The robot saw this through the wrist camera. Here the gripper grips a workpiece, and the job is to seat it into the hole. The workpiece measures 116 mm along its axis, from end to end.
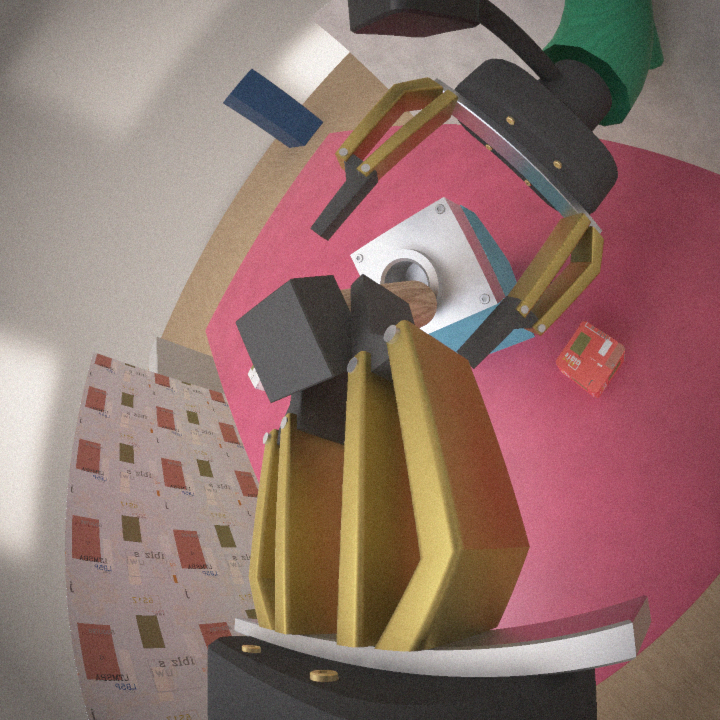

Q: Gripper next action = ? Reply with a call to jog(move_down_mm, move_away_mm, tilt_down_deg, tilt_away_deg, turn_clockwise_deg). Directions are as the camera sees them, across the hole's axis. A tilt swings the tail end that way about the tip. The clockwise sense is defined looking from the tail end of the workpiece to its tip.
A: jog(-12.8, 4.0, 1, 2, 0)
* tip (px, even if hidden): (415, 304)
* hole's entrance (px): (404, 284)
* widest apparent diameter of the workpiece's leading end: 41 px
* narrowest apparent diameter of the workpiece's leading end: 37 px
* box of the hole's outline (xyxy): [383, 261, 426, 308]
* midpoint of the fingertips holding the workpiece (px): (351, 322)
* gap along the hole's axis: 0.06 cm
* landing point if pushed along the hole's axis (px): (415, 303)
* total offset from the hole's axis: 1.34 cm
